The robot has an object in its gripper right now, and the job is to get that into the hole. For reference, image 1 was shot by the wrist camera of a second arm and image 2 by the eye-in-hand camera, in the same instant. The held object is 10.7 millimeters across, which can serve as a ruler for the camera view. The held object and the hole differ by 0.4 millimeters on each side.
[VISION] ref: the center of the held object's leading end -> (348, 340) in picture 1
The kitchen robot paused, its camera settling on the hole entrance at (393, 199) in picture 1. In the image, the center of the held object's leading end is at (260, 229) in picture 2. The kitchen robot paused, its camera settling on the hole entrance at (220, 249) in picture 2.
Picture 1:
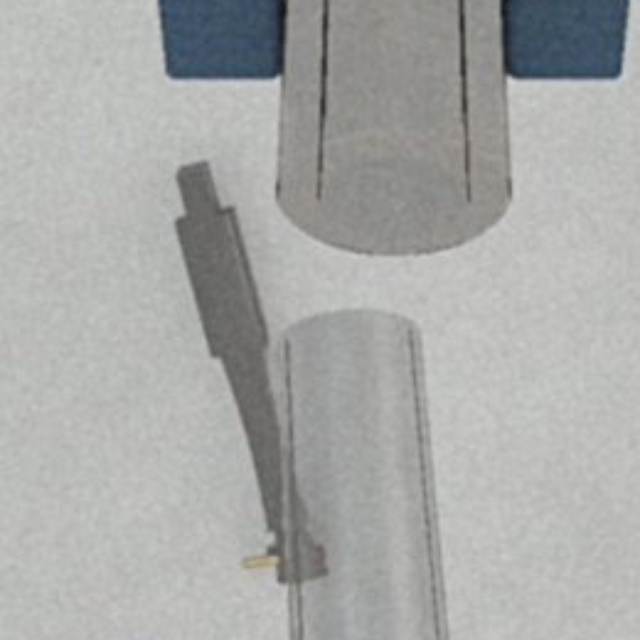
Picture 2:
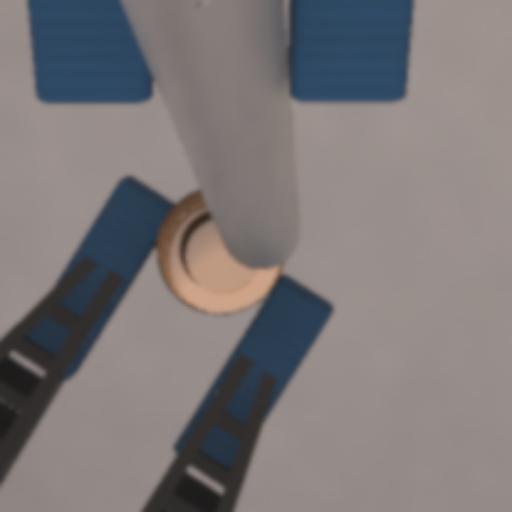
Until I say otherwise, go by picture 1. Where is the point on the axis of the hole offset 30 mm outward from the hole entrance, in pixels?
(393, 592)
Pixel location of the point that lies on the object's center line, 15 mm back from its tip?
(362, 539)
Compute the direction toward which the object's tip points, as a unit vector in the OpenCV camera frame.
[-0.08, -0.82, 0.57]
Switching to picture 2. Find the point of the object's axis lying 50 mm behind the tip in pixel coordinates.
(246, 171)
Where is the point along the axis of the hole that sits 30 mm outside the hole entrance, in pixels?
(217, 242)
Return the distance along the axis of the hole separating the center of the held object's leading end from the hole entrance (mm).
9.2 mm
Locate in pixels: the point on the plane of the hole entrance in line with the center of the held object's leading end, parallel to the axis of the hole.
(260, 232)
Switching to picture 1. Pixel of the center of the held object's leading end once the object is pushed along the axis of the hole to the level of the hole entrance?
(350, 232)
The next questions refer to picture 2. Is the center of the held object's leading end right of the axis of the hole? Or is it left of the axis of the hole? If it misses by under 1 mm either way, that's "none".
Right
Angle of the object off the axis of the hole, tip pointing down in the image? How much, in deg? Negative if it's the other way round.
4.8
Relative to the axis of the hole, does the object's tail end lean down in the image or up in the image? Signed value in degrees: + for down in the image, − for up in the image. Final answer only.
-4.8
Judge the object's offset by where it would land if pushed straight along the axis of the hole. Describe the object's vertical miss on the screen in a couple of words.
Too far up
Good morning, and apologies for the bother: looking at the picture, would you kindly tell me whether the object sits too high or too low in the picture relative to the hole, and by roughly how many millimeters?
Too high, by 2.4 mm
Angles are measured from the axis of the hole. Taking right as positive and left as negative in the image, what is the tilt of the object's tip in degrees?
2.3°
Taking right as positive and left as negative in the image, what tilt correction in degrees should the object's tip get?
-2.3°
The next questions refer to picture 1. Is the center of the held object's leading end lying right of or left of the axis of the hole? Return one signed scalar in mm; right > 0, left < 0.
-3.3
